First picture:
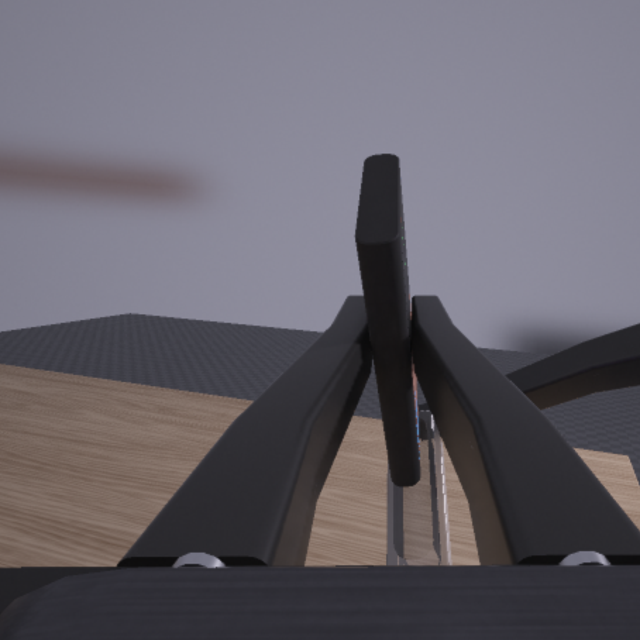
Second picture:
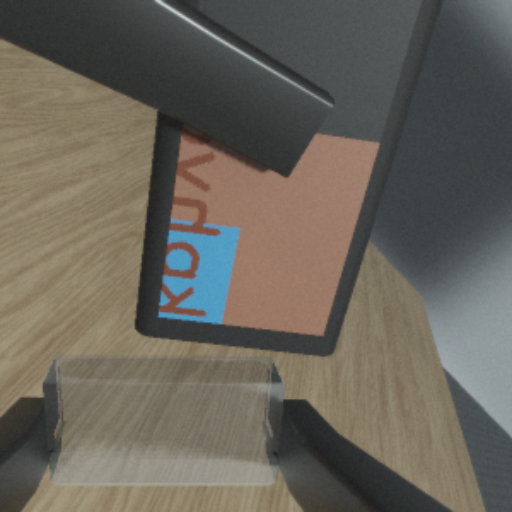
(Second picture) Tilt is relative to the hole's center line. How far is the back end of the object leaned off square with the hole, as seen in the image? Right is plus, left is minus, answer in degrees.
7.1°

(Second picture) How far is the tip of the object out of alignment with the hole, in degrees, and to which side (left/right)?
7.1 degrees, left

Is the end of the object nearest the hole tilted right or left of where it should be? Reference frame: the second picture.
left

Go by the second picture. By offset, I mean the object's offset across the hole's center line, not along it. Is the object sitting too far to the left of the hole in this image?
No

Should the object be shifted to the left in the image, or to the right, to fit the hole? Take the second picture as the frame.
It should be shifted to the left.

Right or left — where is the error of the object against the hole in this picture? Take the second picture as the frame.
Right

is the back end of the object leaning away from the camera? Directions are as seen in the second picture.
no

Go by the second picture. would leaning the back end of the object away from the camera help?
yes

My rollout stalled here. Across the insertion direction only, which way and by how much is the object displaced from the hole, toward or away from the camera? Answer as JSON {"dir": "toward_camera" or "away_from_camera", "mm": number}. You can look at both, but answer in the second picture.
{"dir": "away_from_camera", "mm": 1}

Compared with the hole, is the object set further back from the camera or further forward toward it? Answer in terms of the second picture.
Further back

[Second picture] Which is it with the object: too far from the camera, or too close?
Too far from the camera, 1 mm.
